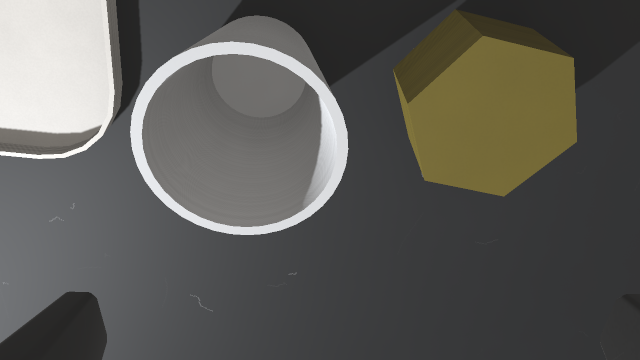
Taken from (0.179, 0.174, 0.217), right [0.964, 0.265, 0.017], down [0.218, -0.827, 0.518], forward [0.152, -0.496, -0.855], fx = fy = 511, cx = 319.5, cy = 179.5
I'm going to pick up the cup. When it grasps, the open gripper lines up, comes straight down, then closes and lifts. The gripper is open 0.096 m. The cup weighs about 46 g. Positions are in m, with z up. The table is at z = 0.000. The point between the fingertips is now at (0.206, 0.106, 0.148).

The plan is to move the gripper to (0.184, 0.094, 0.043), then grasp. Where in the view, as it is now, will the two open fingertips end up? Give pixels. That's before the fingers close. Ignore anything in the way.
(138, 115) and (397, 118)

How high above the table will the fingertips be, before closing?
0.043 m

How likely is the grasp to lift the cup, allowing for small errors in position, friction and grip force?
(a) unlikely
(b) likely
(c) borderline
b

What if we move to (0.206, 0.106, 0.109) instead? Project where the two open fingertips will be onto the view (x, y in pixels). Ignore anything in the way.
(155, 201) and (532, 204)

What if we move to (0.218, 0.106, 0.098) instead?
(209, 188) and (555, 191)

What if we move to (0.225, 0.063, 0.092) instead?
(213, 289) and (502, 291)

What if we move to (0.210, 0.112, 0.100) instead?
(181, 168) and (540, 172)

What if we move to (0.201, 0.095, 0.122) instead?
(114, 265) and (510, 267)
